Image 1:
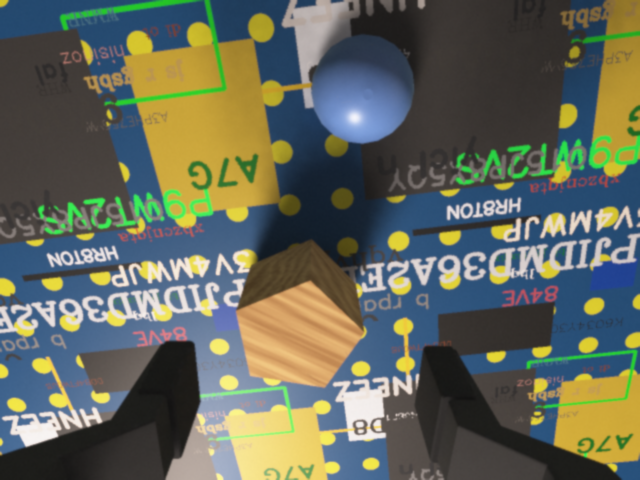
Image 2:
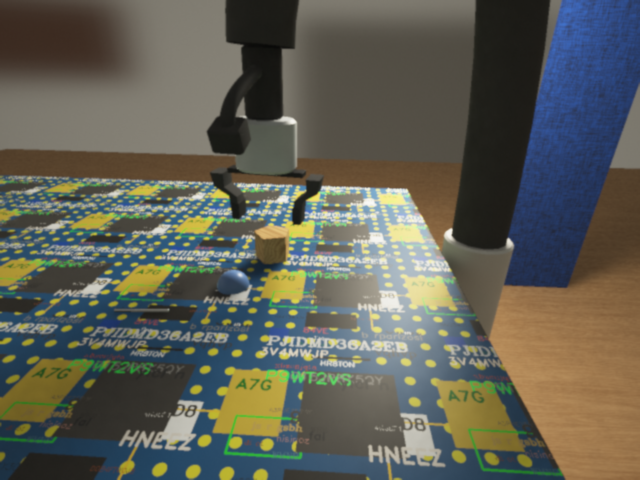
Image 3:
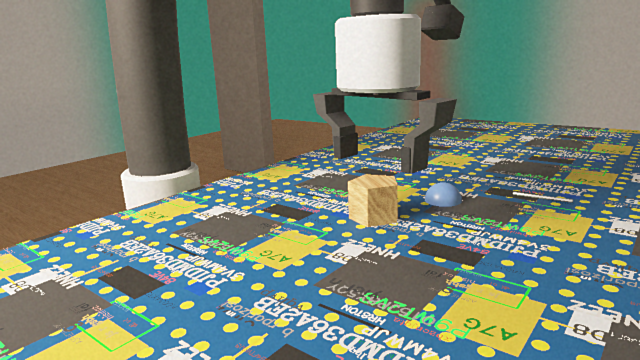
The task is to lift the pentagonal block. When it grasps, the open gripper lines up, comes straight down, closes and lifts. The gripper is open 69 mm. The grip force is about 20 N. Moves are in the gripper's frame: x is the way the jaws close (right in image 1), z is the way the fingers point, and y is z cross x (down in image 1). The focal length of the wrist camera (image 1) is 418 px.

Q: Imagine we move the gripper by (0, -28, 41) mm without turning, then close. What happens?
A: A finger catches its edge, and pushes it aside.

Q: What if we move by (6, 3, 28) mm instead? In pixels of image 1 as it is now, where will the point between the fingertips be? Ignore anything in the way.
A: (325, 329)

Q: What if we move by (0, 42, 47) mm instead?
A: (308, 377)
